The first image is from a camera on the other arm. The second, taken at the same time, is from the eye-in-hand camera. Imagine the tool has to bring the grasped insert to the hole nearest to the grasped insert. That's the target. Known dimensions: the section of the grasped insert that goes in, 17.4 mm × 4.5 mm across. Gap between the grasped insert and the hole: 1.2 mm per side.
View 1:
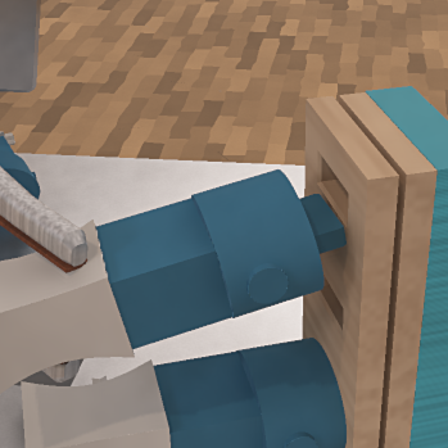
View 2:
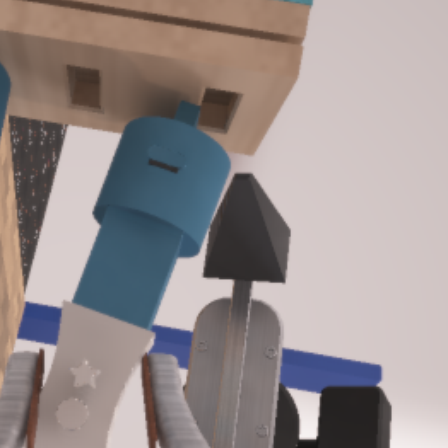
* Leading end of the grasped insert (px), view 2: x=188, y=119
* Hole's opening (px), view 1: x=332, y=188
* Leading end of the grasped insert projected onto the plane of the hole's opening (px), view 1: x=336, y=217
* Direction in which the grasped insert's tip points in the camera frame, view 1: [0.94, -0.30, 0.15]

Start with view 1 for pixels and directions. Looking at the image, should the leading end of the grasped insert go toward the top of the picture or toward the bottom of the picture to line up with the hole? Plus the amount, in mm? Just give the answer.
6.4 mm up

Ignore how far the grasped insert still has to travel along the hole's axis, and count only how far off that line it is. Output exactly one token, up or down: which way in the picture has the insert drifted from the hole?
down
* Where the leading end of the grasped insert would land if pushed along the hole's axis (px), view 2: x=189, y=115
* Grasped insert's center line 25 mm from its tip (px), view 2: x=149, y=222

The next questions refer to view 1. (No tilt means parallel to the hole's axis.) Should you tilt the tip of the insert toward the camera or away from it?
away
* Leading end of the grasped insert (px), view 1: x=332, y=218
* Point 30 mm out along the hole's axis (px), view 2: x=191, y=245
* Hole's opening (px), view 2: x=215, y=112

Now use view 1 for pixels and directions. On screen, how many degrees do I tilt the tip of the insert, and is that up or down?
9°, down

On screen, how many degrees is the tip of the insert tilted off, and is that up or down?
9°, up
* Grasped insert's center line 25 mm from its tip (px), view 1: x=223, y=252
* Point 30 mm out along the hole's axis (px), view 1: x=196, y=206
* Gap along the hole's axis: 0.9 mm
